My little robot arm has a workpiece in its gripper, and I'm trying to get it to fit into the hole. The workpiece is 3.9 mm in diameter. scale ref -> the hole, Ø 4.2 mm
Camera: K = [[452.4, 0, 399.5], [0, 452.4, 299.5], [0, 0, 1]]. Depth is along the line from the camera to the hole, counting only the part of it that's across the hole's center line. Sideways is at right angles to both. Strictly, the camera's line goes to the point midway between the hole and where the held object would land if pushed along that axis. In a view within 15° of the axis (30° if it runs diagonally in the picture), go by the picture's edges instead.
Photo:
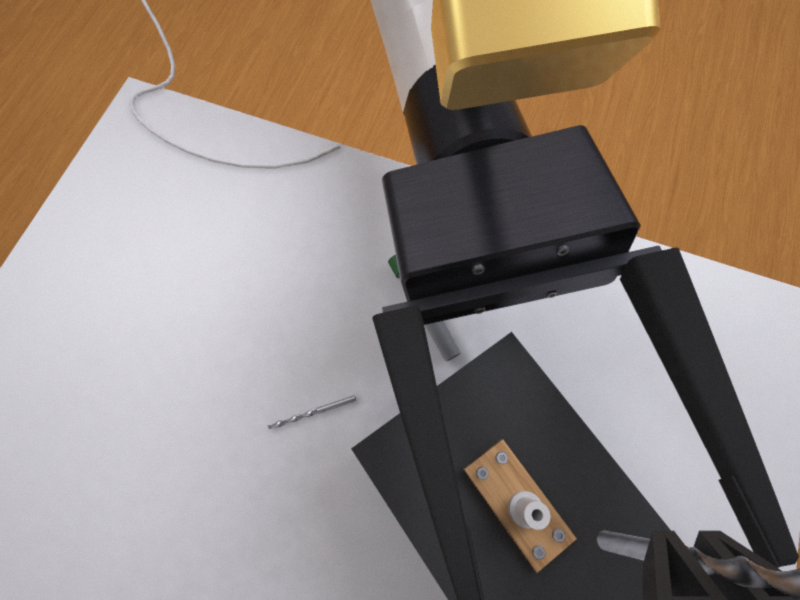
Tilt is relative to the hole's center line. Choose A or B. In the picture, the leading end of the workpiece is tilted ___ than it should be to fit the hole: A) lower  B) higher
A
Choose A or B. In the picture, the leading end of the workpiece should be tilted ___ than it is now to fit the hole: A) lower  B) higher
B
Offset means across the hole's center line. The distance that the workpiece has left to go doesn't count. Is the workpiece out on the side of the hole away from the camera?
No
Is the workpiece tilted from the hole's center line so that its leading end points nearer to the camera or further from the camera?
nearer
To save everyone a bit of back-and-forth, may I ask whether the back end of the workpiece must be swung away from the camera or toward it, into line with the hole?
Toward
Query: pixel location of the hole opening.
[537, 515]
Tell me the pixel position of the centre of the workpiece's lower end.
[604, 540]
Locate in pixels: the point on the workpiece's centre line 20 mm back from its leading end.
[666, 554]
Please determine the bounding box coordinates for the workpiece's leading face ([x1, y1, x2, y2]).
[596, 530, 613, 550]
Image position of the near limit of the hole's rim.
[532, 512]
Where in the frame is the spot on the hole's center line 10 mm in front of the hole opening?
[545, 519]
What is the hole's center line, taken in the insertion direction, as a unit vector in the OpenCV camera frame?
[0.00, 0.30, 0.95]
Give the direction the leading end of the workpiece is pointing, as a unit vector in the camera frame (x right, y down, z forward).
[-0.12, 0.37, 0.92]
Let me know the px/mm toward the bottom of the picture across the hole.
2.8
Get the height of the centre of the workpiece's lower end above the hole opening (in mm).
78.0
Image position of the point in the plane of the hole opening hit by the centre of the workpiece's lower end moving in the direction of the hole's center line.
[516, 497]
